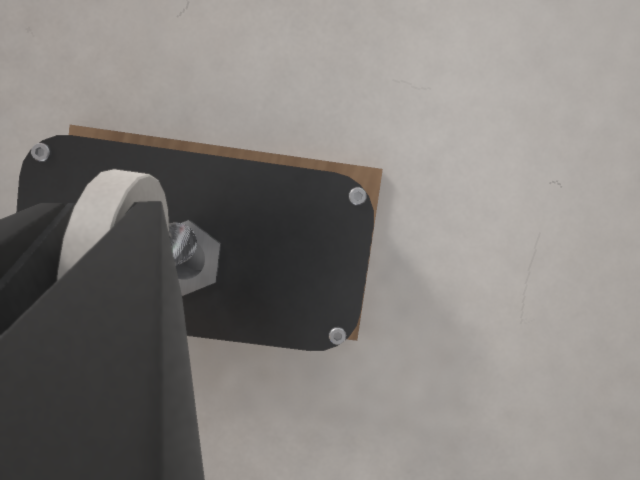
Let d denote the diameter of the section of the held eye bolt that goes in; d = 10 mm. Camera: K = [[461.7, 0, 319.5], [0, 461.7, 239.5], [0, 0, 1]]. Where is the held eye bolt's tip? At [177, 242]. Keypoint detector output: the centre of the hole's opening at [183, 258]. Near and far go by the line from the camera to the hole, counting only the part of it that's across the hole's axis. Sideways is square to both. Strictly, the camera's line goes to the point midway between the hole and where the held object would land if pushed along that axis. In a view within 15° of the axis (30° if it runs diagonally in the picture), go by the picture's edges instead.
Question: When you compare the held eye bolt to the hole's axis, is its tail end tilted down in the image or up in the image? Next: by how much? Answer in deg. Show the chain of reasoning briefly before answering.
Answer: Leading end at [177, 242]
10 mm back along its center line: [164, 246]
If it were straight, that would be at [165, 246]
The difference has a component of 0.1 px up in the image
At about 4.55 px/mm, that's 0.1 / 4.55 = 0.0 mm
Its tail end leans asin(0.0 / 10) = 0° that way
Answer: 0°
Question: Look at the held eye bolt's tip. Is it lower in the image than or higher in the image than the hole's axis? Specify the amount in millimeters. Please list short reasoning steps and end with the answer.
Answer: Leading end at [177, 242], hole at [183, 258]
Gap along the axis ≈ 9.6 mm
Pushed straight in, it lands at [187, 238]
Its miss has a component of 16.9 px up in the image
Scale that way ≈ 3.81 px/mm
Offset = 16.9 / 3.81 = 4.4 mm
Answer: 4.4 mm higher
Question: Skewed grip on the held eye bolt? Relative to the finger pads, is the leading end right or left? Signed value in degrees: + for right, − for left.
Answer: 0
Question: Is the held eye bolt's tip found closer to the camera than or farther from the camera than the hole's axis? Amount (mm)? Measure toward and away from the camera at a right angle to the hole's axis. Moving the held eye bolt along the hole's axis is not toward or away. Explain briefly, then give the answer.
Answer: Leading end at [177, 242], hole at [183, 258]
Gap along the axis ≈ 9.6 mm
Pushed straight in, it lands at [187, 238]
Its miss has a component of 11.6 px closer to the camera
Scale that way ≈ 3.78 px/mm
Offset = 11.6 / 3.78 = 3.1 mm
Answer: 3.1 mm closer
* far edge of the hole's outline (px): [164, 267]
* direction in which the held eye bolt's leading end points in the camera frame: [-0.03, -0.09, 1.00]
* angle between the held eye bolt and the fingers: 28°
